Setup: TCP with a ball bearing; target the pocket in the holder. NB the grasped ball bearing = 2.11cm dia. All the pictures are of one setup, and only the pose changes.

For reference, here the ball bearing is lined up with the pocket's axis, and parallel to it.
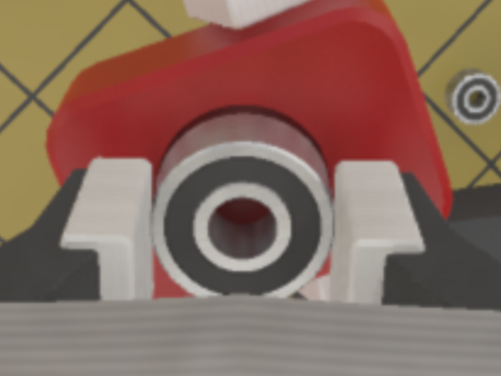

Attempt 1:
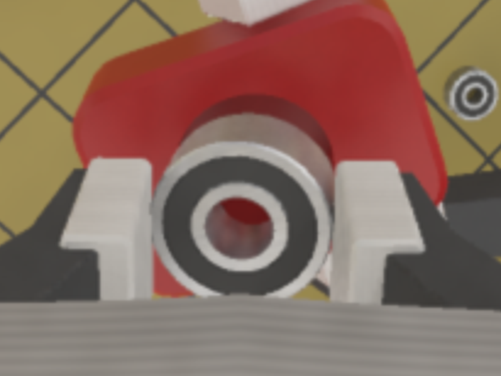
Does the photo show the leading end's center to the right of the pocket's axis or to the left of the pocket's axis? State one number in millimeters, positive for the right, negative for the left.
0

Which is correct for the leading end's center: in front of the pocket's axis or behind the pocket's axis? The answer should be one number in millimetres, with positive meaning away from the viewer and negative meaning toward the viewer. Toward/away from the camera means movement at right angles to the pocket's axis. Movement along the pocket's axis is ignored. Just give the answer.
-2

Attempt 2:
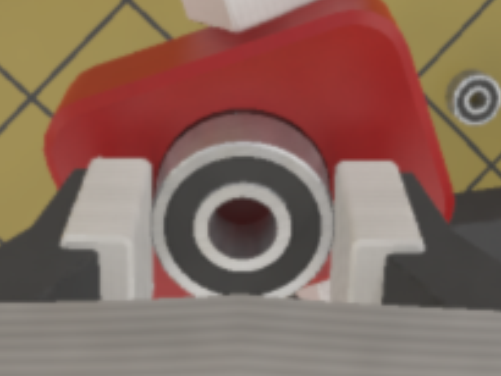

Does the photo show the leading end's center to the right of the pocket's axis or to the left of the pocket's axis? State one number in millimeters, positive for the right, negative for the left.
0

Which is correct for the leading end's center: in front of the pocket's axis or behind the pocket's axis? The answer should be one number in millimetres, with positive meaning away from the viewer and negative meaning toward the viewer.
0

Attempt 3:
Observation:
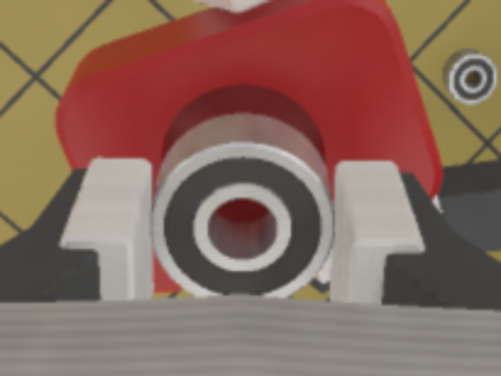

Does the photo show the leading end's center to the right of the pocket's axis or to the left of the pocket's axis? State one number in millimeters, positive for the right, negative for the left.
0

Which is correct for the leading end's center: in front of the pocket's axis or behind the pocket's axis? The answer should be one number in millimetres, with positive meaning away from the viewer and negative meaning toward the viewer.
0

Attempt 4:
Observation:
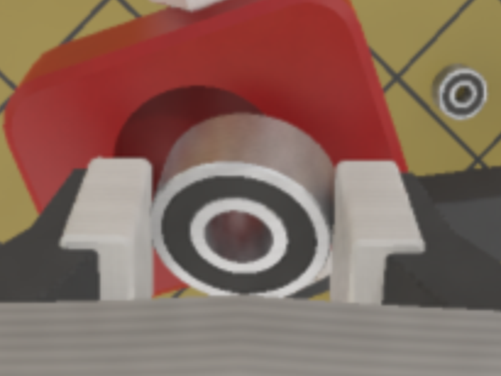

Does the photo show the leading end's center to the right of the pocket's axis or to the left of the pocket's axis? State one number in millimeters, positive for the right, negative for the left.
7

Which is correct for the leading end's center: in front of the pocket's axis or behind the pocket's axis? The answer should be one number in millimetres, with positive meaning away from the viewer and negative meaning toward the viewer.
0
